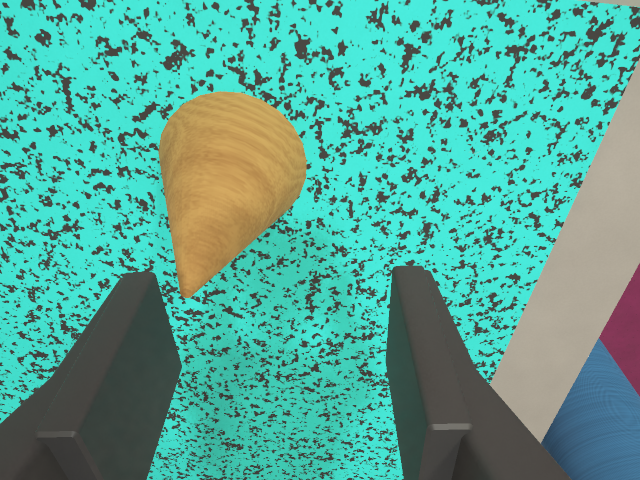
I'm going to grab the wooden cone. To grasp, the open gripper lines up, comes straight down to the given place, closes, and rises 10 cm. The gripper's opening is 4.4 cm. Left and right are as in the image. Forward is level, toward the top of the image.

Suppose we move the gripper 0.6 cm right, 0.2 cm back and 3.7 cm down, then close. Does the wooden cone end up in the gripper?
No.

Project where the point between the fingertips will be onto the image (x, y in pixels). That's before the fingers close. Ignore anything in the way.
[309, 228]

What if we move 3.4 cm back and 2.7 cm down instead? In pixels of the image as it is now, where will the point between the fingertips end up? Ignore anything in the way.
[291, 341]

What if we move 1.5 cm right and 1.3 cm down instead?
[351, 279]
